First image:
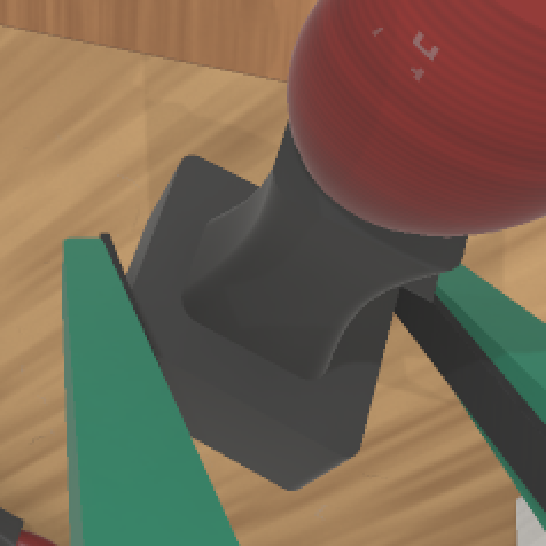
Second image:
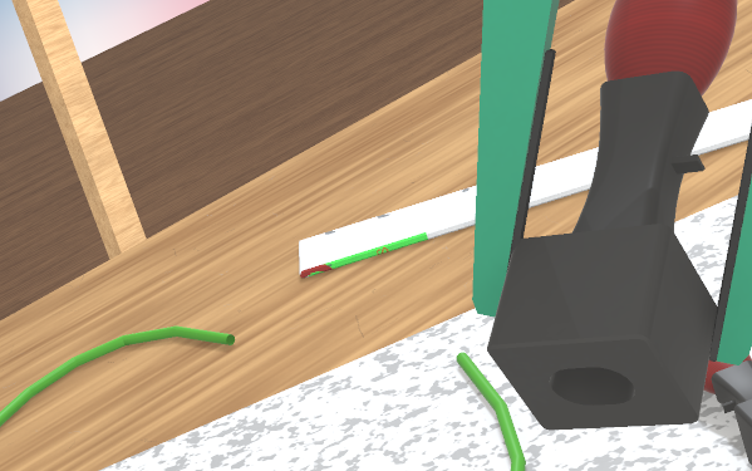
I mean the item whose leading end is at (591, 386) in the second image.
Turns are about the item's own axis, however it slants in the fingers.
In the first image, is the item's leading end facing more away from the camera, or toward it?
Away
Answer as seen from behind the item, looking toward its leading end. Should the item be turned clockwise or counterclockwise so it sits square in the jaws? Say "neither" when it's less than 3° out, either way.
Counterclockwise
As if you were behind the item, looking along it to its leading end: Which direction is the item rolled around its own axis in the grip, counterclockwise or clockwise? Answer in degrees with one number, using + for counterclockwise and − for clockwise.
-28
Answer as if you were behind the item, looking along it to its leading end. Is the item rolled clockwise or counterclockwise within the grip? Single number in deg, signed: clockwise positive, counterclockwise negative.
28
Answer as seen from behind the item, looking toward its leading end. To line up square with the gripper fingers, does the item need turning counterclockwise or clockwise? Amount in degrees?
Counterclockwise, 28°
